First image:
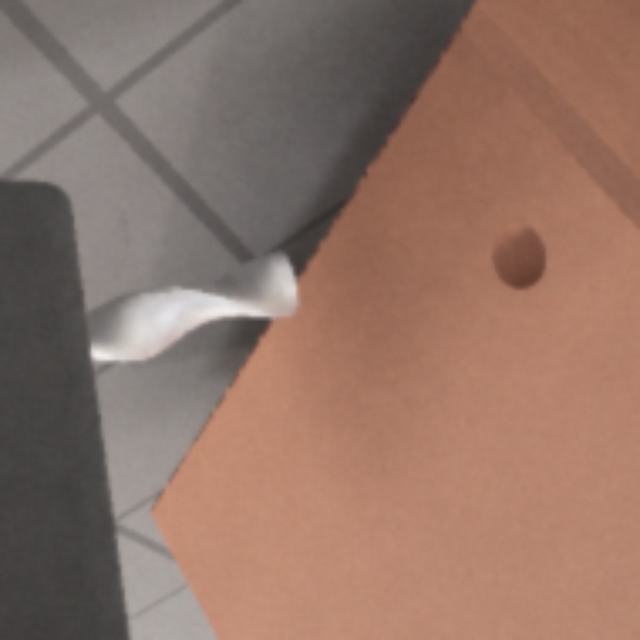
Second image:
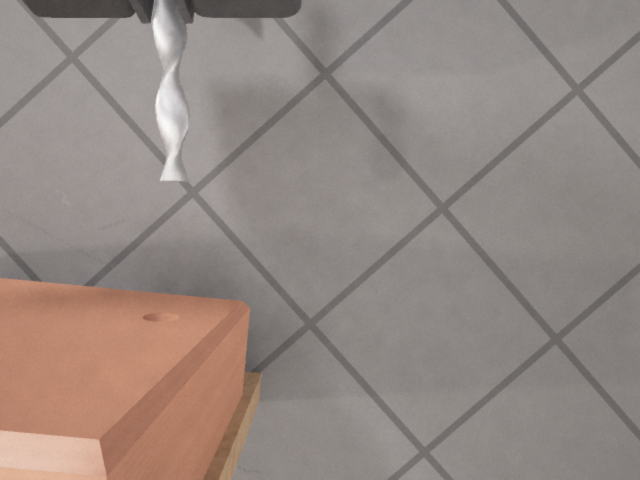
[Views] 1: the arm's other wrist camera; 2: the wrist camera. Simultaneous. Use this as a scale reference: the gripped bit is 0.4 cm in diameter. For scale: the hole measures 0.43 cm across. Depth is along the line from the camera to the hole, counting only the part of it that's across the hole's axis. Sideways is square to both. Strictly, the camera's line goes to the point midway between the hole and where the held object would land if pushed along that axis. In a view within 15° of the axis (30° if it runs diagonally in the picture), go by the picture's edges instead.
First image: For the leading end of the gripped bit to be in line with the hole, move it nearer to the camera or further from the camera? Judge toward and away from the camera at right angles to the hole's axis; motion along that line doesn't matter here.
Nearer
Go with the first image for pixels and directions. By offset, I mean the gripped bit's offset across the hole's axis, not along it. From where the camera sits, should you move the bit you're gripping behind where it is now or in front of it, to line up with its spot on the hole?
In front
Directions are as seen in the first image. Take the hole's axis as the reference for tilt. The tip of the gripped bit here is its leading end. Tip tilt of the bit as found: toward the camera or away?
As found, the tip is tilted 2.8° toward the camera.
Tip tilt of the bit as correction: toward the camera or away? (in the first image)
As correction, the tip should be tilted 2.8° away from the camera.
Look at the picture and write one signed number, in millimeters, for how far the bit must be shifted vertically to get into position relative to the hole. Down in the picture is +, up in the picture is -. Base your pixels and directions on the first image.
+1.0 mm
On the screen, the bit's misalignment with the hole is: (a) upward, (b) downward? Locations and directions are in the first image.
(a) upward
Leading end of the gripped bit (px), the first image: (286, 282)
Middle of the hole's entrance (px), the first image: (518, 256)
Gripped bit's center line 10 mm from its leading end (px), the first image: (143, 324)
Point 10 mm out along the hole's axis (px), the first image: (393, 279)
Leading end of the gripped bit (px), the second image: (175, 181)
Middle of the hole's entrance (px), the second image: (161, 317)
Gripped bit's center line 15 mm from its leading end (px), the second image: (171, 58)
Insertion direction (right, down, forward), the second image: [-0.10, 0.99, 0.04]
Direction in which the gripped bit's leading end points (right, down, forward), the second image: [0.00, 1.00, 0.09]
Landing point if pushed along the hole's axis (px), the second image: (164, 314)
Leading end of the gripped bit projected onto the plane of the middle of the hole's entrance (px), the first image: (506, 244)
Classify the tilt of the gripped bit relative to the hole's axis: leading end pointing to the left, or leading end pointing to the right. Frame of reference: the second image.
Right
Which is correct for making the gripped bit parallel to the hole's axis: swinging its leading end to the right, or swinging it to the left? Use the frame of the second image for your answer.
Left
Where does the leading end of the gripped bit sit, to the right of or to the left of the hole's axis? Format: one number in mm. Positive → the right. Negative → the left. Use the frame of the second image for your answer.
+0.3
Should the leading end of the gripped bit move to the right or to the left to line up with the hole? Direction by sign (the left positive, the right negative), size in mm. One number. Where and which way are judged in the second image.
+0.3
